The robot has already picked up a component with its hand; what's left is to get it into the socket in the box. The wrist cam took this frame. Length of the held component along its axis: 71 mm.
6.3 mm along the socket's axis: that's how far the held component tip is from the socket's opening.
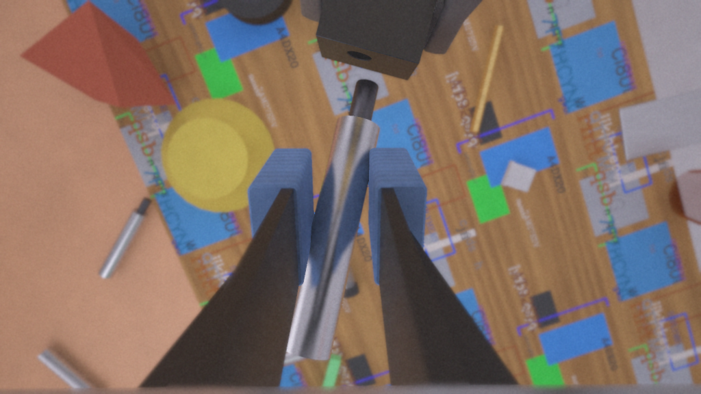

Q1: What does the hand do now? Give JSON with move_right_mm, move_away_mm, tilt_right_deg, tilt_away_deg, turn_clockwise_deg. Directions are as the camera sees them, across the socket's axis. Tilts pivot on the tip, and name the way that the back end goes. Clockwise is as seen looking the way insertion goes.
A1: {"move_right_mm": -4.1, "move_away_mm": -1.5, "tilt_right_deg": -2, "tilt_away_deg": 14, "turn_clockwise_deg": 0}
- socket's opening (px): (359, 56)
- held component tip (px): (367, 84)
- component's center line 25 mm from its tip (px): (347, 171)
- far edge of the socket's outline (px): (358, 59)
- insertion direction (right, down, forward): [0.26, -0.96, -0.06]
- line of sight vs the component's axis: 65°
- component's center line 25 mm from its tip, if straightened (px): (343, 173)
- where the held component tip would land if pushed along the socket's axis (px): (373, 61)
